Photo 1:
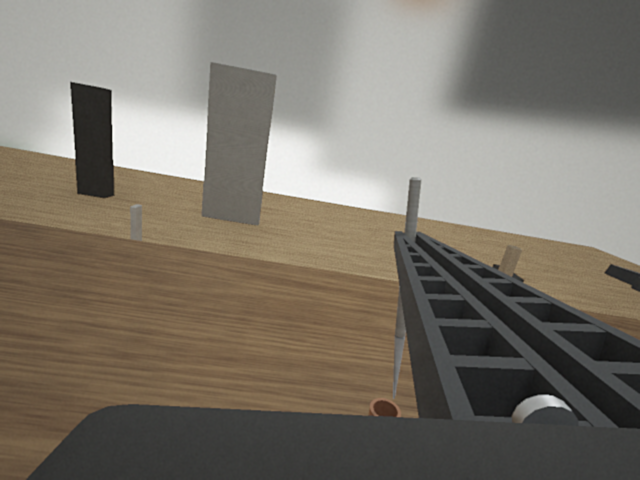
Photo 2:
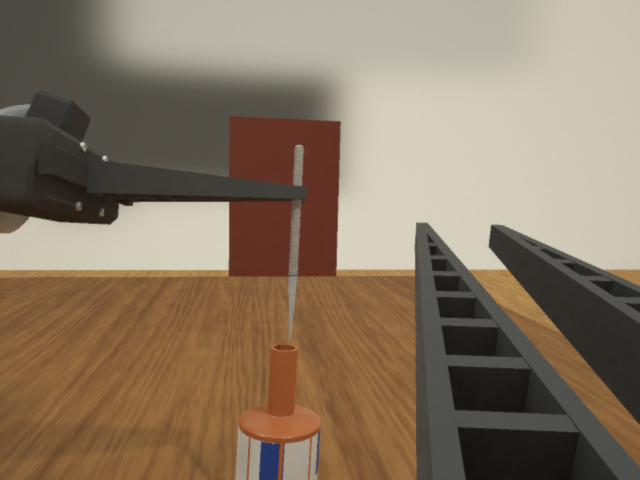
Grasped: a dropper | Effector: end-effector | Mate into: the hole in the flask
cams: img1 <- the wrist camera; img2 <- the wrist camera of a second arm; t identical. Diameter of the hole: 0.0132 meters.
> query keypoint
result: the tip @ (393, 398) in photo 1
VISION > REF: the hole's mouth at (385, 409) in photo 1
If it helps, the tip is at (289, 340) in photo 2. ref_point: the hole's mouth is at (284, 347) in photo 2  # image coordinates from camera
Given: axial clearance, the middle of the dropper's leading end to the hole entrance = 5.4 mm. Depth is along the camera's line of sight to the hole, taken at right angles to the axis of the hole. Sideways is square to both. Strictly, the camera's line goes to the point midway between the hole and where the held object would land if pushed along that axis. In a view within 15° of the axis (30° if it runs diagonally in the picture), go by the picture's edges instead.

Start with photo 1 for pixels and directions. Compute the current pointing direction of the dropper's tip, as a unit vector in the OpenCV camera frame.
[-0.02, 0.96, 0.27]

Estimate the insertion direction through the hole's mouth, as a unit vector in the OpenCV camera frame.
[-0.11, 0.96, 0.26]

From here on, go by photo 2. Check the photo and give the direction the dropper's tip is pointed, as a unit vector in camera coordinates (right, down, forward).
[-0.04, 1.00, -0.06]

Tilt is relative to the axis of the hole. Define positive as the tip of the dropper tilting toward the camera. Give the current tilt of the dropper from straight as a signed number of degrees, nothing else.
5.3

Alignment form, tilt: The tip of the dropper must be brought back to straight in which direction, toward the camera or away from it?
The tip must be brought back 5.3° away from the camera.

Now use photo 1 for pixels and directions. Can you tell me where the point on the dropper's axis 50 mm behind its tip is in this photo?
(402, 314)

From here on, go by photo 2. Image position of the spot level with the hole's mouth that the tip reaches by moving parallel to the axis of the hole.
(289, 349)

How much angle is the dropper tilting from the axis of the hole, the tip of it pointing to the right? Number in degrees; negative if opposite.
0.6

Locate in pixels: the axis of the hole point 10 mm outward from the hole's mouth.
(285, 331)

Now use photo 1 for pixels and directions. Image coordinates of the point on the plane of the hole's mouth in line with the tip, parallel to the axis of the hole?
(392, 406)

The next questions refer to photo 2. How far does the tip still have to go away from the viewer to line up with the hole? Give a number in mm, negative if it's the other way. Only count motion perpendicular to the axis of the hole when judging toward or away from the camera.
3.9

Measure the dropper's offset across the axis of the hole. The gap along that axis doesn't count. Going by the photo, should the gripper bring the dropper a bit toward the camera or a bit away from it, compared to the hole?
A bit away from the camera, 3.9 mm.

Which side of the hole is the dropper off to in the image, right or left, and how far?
Right, 3.1 mm

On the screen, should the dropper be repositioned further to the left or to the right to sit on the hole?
It should be repositioned further to the left.
